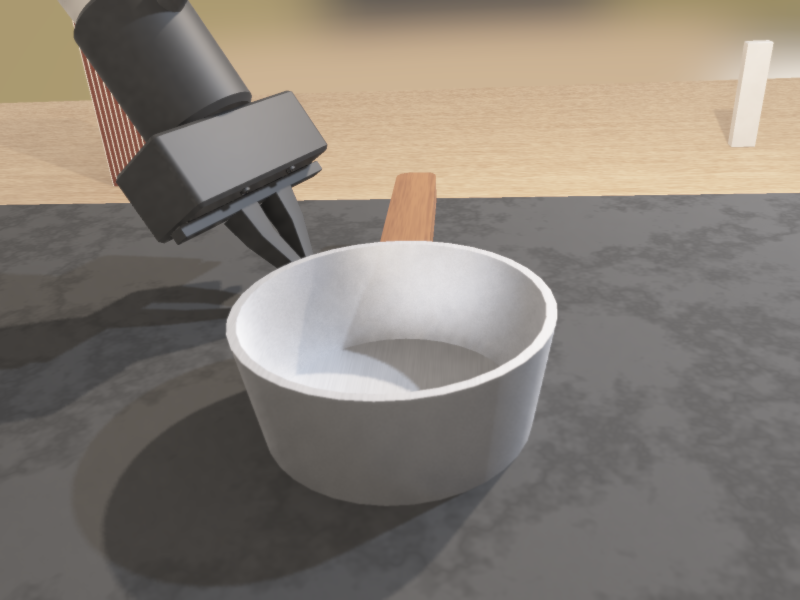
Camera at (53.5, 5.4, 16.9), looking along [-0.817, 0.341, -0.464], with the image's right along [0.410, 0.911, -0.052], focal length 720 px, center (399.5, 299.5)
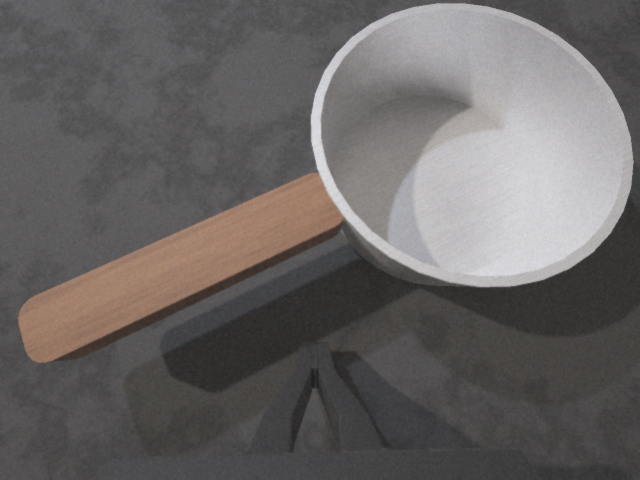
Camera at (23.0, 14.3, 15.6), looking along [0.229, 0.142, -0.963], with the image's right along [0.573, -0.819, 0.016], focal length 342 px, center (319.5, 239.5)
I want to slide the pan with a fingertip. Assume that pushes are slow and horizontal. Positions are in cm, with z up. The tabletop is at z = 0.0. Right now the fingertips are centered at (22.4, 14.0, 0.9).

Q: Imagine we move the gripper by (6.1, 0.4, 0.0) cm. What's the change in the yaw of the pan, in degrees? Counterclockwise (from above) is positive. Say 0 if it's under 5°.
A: 0

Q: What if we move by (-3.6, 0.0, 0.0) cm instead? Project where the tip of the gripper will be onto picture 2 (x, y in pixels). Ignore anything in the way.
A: (260, 432)

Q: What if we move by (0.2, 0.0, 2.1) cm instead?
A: (317, 351)
